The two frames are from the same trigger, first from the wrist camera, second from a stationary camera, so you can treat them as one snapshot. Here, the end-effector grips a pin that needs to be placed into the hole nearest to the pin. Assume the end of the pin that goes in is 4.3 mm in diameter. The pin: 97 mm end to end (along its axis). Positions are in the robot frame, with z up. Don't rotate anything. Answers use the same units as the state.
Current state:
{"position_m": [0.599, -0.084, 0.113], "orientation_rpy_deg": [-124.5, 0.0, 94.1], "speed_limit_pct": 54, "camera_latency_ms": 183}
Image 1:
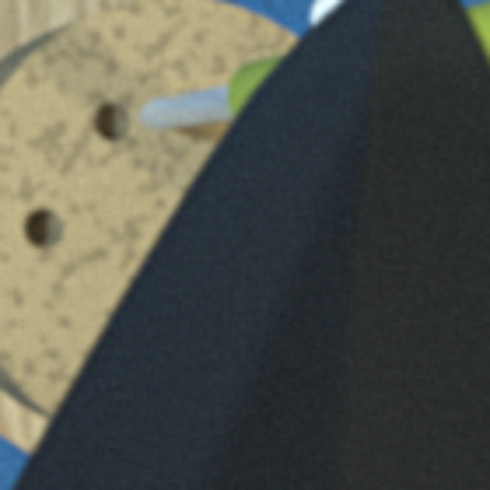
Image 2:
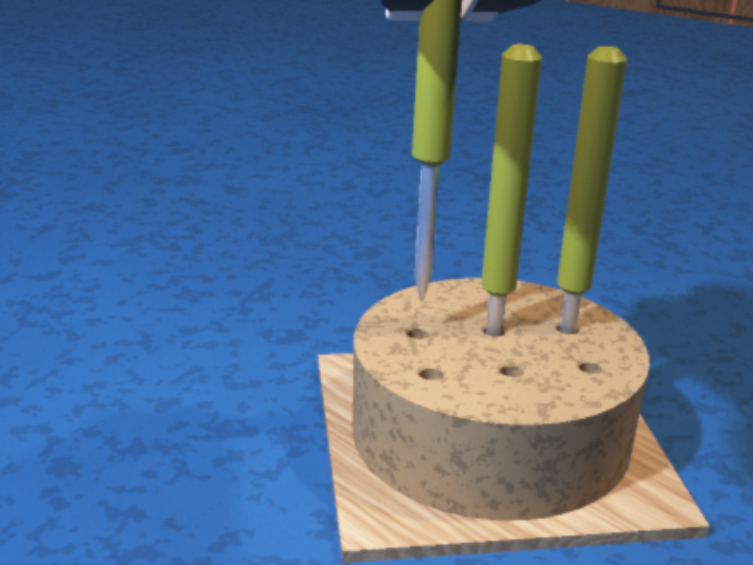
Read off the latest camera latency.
183 ms
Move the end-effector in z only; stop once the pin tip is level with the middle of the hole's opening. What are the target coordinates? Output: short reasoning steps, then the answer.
Now at [0.599, -0.084, 0.113]
Move by [0.000, 0.000, -0.009]
x: 0.599 + 0.000 = 0.599
y: -0.084 + 0.000 = -0.084
z: 0.113 - 0.009 = 0.104
Answer: [0.599, -0.084, 0.104]
